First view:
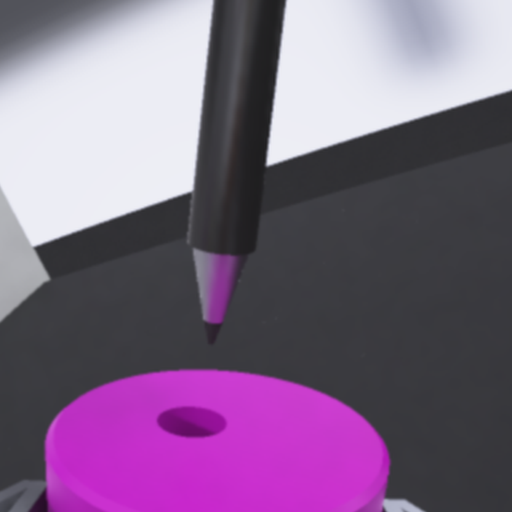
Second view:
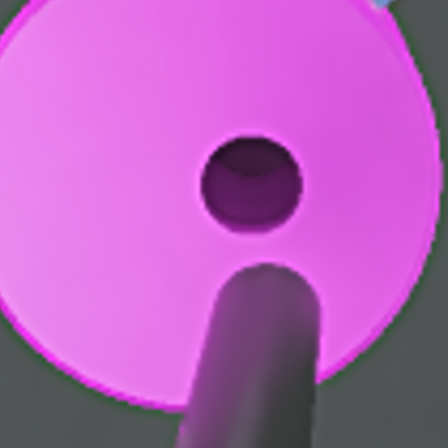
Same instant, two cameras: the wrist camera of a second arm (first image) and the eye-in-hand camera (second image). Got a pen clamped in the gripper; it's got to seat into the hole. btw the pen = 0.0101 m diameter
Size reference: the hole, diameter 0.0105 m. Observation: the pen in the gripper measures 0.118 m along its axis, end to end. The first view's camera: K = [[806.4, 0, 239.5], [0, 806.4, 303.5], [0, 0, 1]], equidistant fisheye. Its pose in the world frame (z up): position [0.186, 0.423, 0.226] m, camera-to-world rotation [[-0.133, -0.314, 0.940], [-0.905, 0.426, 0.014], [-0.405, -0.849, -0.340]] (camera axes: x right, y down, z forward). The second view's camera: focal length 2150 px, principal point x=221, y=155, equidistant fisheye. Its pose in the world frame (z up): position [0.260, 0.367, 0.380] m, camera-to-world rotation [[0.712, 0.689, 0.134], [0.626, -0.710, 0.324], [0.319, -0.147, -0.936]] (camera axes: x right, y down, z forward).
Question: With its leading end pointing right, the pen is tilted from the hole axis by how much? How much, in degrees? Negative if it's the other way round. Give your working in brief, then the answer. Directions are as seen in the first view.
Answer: Leading end at x=210, y=343
30 mm back along its center line: x=232, y=147
If it were straight, that would be at x=224, y=146
The difference has a component of 8.7 px right
At about 7.05 px/mm, that's 8.7 / 7.05 = 1.2 mm
Its rear end leans asin(1.2 / 30) = 2° that way, so its leading end points left
Answer: -2

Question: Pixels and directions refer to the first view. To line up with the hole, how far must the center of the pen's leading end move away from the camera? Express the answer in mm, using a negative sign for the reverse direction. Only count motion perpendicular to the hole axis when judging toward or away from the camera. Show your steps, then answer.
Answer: The first view: leading end at x=210, y=343, hole at x=191, y=421
The second view: leading end at x=275, y=272, hole at x=251, y=185
Let g be the gap along the axis, d the offset away from the first view's camera, and s the offset to the right in the first view
s ≈ 2.2 mm
In the first view it looks 12.1 mm out along the axis: 0.9 g + 0.44 d = 12.1
In the second view it looks 8.5 mm out along the axis: 0.22 g + 0.76 d + 0.62 s = 8.5
Solving: g = 10.3 mm, d = 6.4 mm
Answer: -6.4

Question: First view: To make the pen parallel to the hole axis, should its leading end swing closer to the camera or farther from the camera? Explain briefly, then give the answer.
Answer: If it were straight, the pen would be seen about 69° from end-on
It's seen about 67° from end-on
Its rear end leans 69 - 67 = 2° closer to the camera, so its leading end points farther from the camera
Answer: closer
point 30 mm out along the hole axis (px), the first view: x=203, y=224
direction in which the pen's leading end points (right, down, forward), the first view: [-0.11, 0.93, 0.34]
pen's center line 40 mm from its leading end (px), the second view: x=252, y=400
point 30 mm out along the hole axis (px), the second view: x=250, y=260
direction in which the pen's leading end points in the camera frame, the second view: [0.07, -0.20, 0.98]
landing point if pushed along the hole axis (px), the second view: x=274, y=246
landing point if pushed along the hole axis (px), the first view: x=207, y=404
